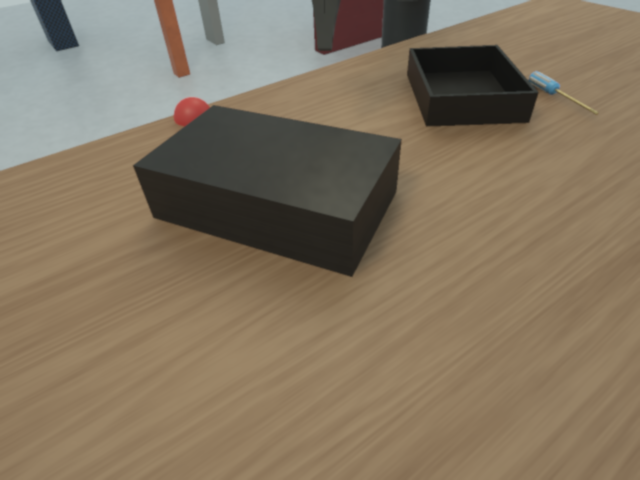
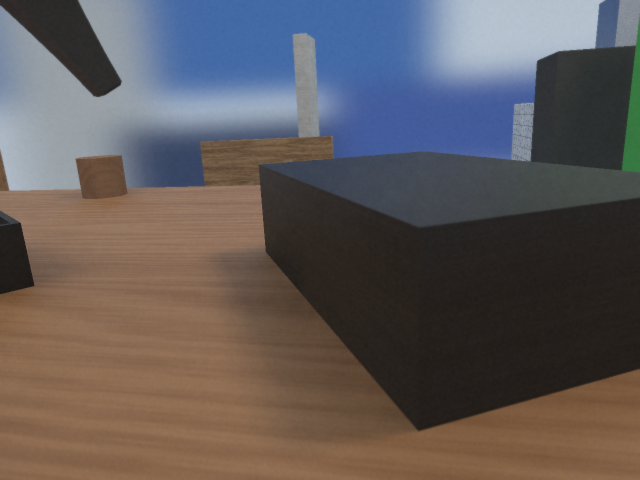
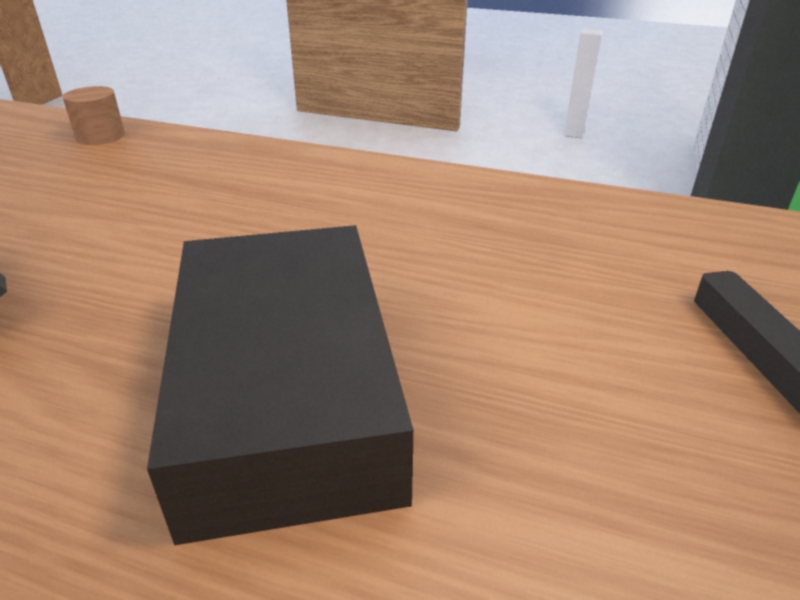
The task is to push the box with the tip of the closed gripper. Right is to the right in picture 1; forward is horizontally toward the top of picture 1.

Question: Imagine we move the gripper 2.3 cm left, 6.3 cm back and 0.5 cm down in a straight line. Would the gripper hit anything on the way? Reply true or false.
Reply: false
